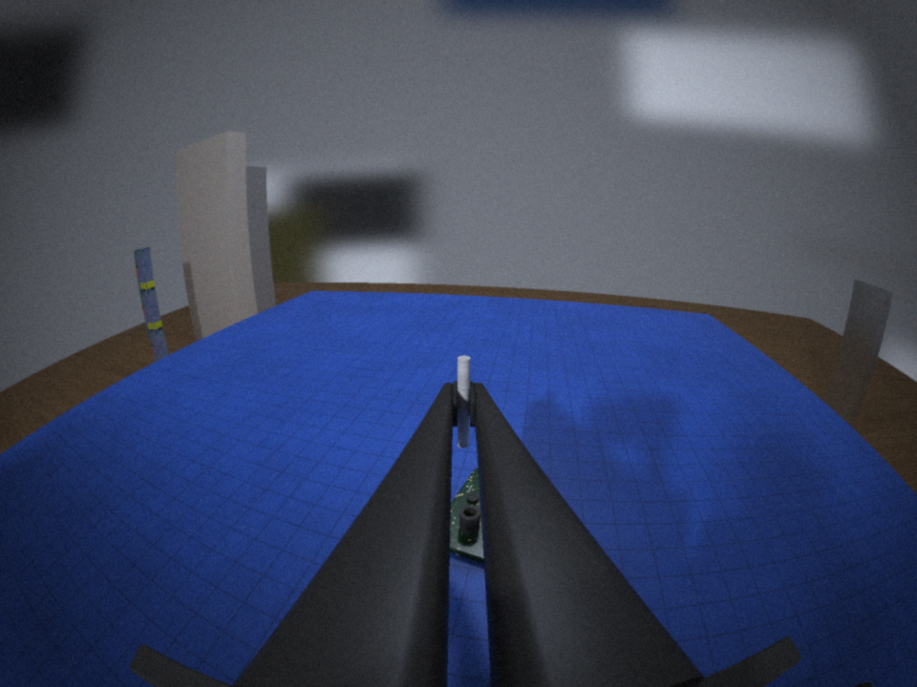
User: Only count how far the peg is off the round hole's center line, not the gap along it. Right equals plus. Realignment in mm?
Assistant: 3.4 mm
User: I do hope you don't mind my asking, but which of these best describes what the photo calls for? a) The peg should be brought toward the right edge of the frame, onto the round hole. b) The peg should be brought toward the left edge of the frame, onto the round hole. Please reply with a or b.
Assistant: a
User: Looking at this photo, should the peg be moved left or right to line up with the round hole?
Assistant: It should be moved right.
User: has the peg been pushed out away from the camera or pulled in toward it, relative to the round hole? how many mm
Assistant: pushed out away from the camera, 3.3 mm
